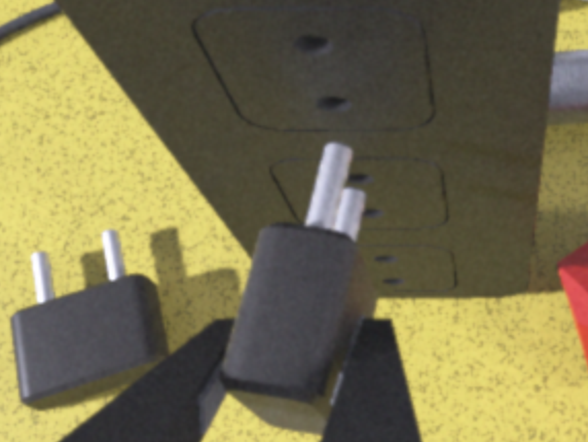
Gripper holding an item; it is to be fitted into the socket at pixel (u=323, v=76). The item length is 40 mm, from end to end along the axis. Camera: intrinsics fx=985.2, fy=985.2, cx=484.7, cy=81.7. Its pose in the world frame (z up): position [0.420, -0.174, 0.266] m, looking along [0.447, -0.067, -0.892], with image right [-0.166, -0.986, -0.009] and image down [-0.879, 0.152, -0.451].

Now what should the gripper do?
Swing the item's rear end 9° right, pivoting on its tip. Shift the item 4.7 mm left and 24.9 mm to the near side. Then slide it straight in.
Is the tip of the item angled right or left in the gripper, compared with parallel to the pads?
Right
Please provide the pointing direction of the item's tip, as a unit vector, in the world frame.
[0.95, -0.32, -0.02]
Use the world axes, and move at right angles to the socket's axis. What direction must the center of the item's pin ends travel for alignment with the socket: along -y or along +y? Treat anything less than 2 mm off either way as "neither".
neither
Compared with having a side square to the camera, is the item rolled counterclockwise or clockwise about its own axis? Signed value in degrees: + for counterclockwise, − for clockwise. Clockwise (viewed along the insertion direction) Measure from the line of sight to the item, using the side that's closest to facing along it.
13
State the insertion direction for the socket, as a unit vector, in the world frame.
[0.99, -0.16, 0.00]
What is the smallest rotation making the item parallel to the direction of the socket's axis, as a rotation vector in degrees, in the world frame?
[0, -1, 9]
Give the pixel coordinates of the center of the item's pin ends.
(347, 170)
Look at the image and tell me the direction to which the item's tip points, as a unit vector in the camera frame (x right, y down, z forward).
[0.16, -0.87, 0.46]
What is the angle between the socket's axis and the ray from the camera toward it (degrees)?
63
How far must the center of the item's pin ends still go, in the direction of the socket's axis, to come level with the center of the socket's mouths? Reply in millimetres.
4.7 mm
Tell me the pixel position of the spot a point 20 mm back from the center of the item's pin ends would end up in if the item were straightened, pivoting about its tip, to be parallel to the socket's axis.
(339, 287)
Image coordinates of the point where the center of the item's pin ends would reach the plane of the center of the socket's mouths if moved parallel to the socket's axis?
(349, 144)
